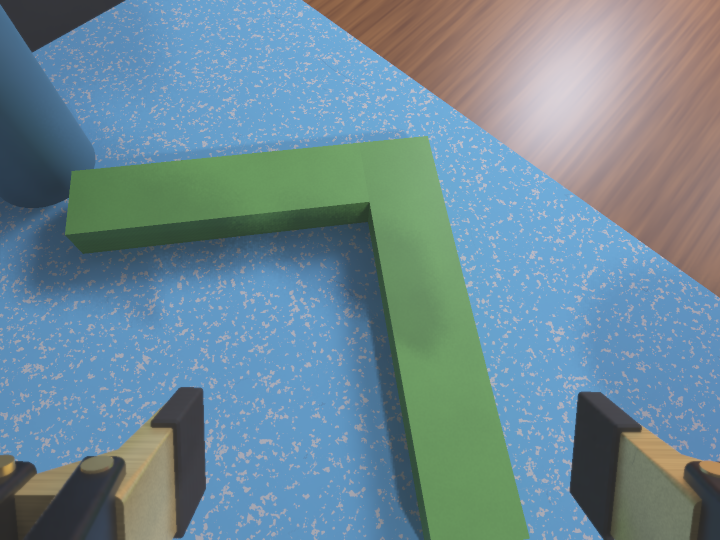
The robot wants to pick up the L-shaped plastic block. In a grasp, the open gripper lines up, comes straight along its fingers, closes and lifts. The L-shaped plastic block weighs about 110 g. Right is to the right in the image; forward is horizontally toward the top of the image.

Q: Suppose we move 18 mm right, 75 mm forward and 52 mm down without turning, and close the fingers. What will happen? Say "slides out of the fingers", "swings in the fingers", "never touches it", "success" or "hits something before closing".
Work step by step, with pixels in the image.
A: Open fingertips: (311, 252) and (531, 256)
Their height above the table: 18 mm
Way in: clear.
The fingers overlap it by 4 mm from their tips.
Width at the pads: 30 mm
Once gripped, the pads press on it about 10° from head-on.
Weight: about 110 g
Center of mass: (334, 261)
The pads can hold that.
Answer: success
